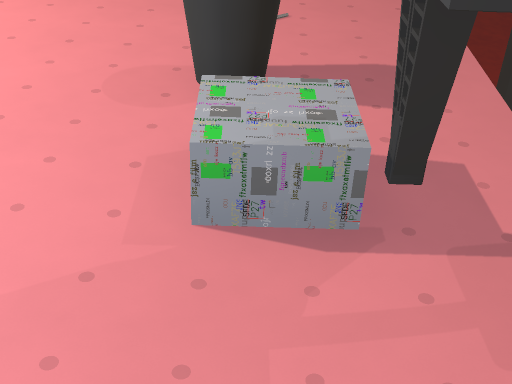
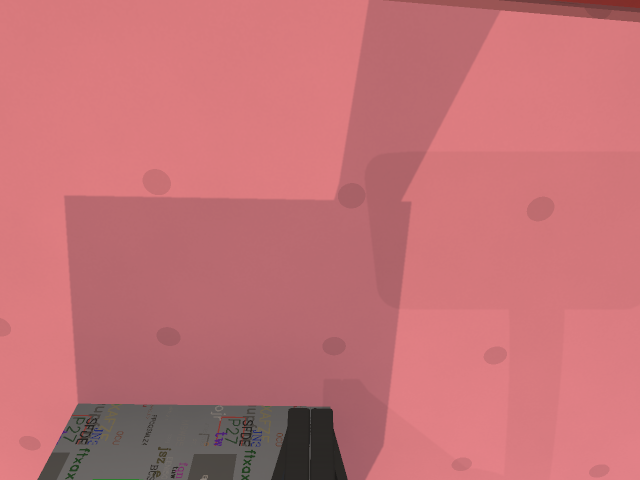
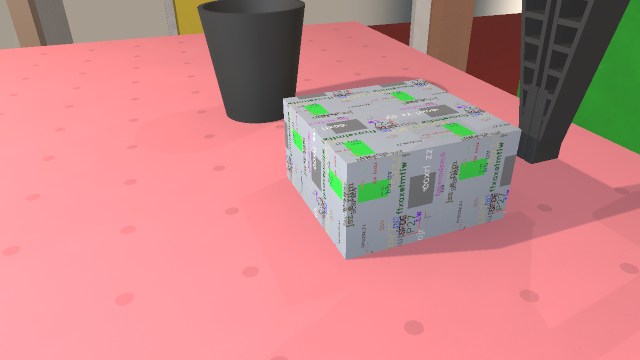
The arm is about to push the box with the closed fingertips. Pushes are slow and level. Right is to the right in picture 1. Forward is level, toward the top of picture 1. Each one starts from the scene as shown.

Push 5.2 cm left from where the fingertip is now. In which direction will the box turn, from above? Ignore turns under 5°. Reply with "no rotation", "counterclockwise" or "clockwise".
clockwise

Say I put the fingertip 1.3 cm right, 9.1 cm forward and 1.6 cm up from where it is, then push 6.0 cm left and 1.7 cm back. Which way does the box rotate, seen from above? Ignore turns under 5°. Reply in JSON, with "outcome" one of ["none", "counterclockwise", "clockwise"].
{"outcome": "counterclockwise"}

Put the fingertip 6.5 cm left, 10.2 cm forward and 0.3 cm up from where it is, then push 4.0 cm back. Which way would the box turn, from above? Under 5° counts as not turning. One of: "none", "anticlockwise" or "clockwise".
none

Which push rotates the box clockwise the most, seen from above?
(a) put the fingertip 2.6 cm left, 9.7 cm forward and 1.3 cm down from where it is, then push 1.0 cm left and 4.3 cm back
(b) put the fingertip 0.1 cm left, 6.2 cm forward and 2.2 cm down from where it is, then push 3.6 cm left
(a)

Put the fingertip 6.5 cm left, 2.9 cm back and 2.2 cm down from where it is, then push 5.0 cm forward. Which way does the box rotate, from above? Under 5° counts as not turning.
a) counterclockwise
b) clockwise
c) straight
c

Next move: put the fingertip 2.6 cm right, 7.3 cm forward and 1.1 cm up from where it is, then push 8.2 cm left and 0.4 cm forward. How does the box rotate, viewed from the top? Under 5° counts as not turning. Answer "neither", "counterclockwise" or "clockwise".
counterclockwise

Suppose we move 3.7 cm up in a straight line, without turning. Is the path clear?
Yes.

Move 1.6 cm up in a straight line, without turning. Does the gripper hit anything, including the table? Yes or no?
No

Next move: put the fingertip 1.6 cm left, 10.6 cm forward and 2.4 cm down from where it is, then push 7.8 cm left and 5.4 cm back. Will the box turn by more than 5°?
Yes.

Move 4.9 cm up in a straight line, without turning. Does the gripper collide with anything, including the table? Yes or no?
No
